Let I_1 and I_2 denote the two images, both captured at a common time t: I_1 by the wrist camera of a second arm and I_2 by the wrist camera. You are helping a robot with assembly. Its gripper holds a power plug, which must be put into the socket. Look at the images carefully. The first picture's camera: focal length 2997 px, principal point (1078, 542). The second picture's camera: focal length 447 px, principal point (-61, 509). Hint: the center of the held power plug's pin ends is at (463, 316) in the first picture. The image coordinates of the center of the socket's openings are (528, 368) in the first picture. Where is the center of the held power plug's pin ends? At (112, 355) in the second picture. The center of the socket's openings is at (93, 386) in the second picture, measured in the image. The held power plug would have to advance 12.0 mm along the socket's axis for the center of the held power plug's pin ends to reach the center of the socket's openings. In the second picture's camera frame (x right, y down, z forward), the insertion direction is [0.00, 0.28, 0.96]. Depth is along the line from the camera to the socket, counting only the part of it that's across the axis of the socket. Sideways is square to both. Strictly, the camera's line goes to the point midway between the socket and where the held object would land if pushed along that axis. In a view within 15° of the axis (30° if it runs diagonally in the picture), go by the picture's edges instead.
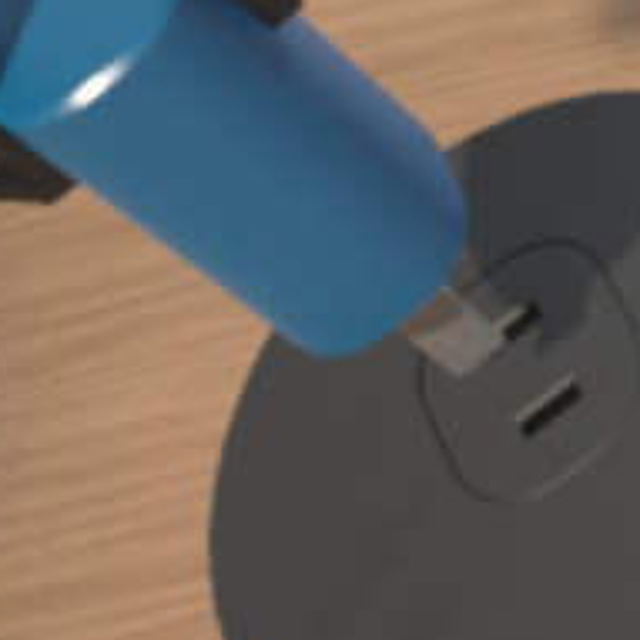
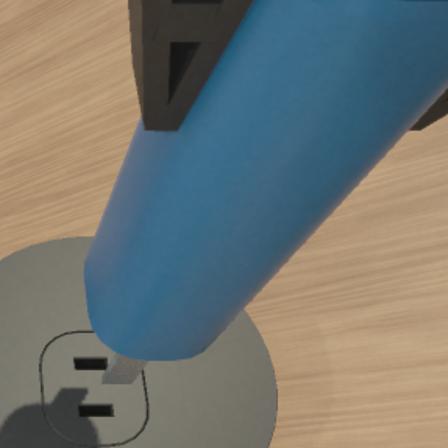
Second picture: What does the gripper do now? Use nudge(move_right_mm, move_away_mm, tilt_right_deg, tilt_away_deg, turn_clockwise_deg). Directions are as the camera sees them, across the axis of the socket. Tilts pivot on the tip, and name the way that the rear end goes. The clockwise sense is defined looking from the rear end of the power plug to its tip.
nudge(-0.1, 0.0, 0, 0, 0)
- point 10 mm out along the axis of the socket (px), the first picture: (475, 325)
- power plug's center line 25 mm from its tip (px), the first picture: (315, 196)
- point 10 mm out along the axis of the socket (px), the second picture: (108, 361)
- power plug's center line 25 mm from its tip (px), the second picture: (170, 261)
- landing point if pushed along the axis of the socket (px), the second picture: (93, 386)
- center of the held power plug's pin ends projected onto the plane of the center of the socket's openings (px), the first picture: (528, 369)
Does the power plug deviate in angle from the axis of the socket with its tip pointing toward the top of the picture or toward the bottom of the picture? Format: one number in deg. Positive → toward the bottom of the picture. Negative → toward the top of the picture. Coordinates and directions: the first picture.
0.2
